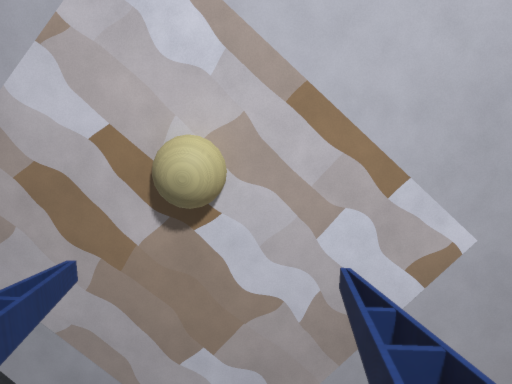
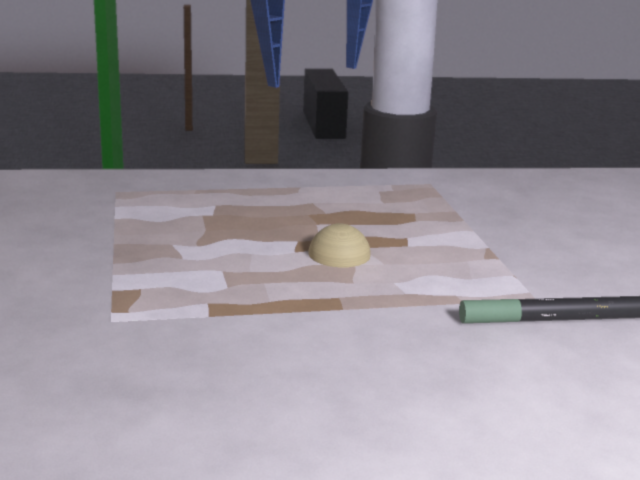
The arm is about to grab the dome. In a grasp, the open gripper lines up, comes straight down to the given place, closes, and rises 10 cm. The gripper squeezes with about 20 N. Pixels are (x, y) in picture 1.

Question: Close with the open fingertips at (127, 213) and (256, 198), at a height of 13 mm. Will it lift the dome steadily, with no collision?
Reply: No.
